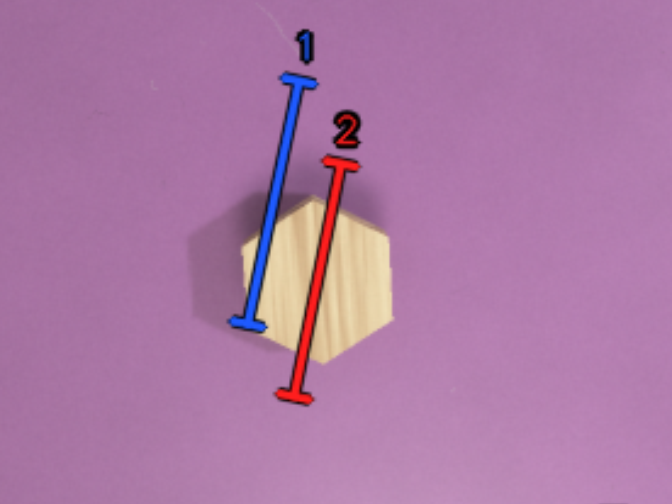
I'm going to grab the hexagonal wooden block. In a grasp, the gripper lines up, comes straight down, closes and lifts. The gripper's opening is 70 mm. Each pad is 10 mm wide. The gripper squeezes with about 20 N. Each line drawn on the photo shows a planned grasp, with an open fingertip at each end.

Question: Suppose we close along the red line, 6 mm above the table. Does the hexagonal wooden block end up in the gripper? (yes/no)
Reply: yes
